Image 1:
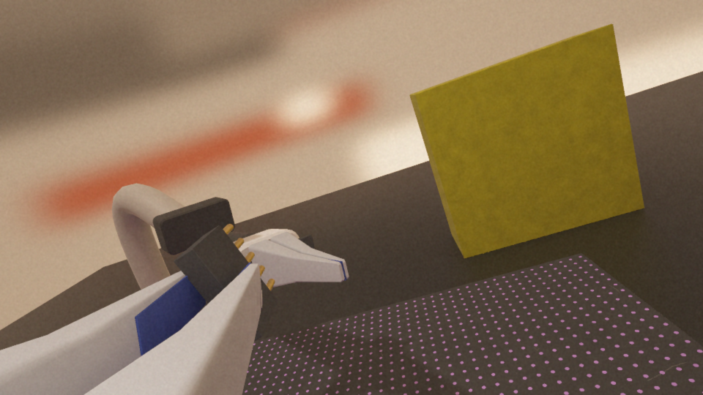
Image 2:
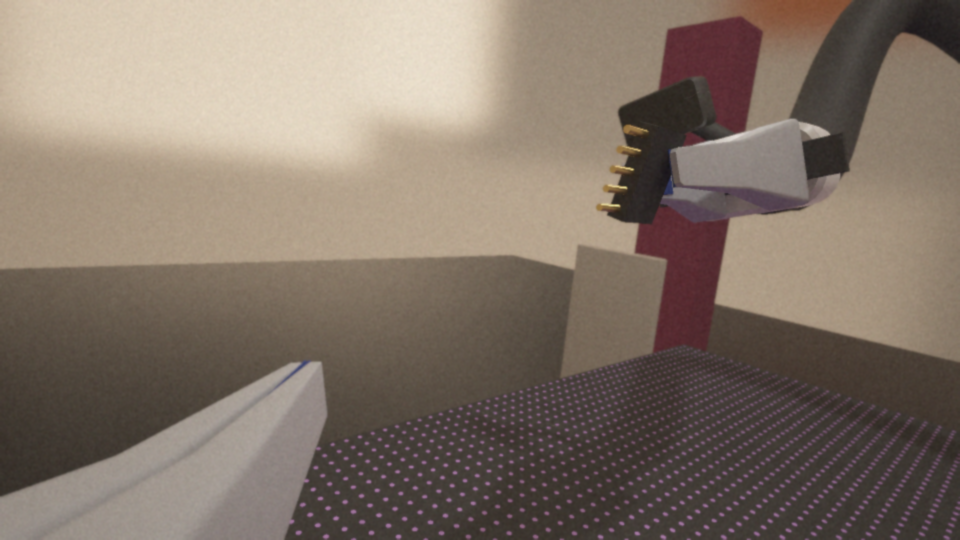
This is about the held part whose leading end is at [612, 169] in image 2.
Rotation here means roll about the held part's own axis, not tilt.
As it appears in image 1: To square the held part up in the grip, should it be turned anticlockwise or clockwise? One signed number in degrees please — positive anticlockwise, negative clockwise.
-30
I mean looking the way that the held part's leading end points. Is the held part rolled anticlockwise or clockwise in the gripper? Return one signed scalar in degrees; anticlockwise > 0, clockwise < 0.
30
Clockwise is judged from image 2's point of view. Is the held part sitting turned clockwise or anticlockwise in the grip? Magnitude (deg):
Clockwise, 30°
